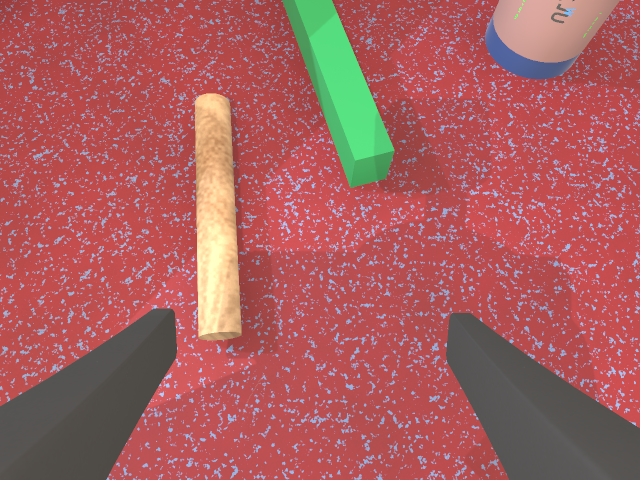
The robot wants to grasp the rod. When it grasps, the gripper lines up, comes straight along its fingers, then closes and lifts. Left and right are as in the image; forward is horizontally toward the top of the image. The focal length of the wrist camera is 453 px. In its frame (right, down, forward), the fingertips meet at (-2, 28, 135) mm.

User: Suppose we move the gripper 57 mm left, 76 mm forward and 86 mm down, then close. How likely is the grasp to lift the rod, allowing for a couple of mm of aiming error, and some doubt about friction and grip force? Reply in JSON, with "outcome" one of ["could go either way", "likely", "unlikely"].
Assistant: {"outcome": "likely"}

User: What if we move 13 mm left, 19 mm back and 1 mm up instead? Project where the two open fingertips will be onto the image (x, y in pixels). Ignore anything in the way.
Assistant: (120, 399) and (410, 403)

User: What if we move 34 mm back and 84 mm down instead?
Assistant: (219, 443) and (402, 445)

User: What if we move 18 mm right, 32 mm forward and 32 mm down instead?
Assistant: (253, 265) and (460, 268)

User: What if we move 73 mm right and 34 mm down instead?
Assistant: (399, 349) and (617, 352)
